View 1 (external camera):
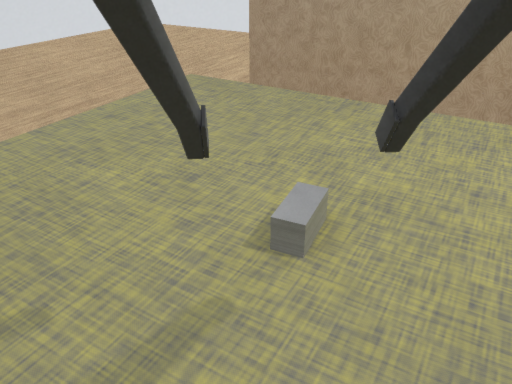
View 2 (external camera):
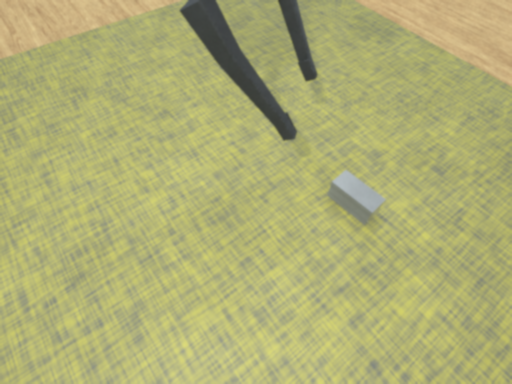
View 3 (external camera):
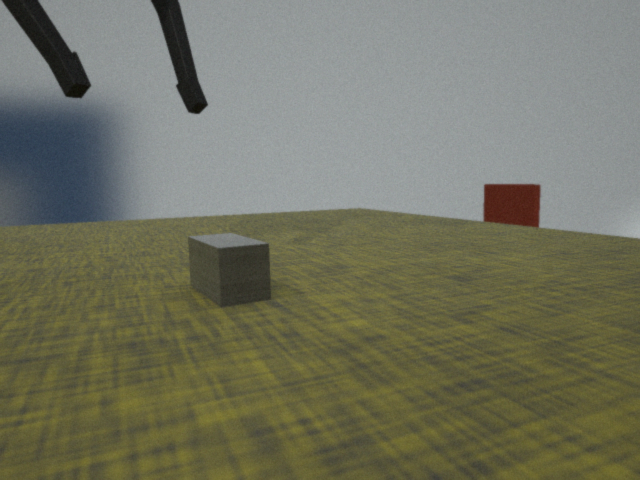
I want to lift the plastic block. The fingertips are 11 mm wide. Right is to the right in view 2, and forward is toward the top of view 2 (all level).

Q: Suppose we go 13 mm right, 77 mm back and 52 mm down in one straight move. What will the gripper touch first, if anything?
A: Nothing
